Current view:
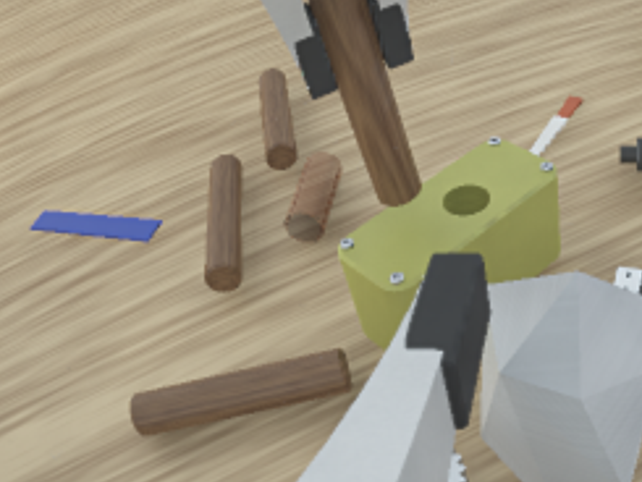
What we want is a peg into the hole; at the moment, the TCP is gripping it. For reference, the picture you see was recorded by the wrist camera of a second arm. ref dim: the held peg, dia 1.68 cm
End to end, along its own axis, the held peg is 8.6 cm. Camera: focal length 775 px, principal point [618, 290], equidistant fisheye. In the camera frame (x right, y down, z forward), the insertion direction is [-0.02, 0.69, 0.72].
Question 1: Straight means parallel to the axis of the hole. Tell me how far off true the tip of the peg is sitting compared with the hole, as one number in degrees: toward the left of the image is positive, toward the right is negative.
-5°
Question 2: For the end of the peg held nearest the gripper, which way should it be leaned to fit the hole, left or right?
right
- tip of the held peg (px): [400, 192]
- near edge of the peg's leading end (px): [401, 205]
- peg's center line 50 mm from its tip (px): [362, 79]
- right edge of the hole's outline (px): [490, 195]
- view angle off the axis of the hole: 51°
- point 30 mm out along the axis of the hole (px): [457, 133]
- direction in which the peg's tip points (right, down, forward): [0.06, 0.64, 0.76]
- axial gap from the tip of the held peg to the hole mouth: 10 mm
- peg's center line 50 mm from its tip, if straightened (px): [376, 72]
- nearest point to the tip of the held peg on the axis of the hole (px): [463, 178]
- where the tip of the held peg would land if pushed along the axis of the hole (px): [404, 213]
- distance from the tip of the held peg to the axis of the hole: 24 mm
